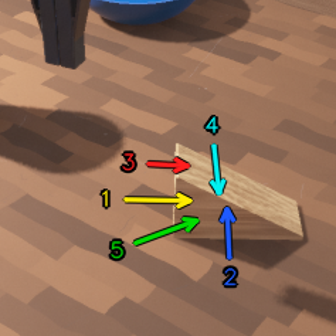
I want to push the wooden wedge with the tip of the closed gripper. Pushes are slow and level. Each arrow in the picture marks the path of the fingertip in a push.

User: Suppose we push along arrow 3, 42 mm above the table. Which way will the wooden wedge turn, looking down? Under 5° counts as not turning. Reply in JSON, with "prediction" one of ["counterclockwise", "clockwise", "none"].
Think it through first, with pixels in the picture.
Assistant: The push goes from [148, 163] to [186, 165].
In the picture, it goes mostly right.
The center of mass is at [219, 201]. Projected to the push's height, it's at [222, 167].
The push's line passes through the center of mass.
Pushing right, through the center of mass, slides it with almost no turn.
Answer: {"prediction": "none"}
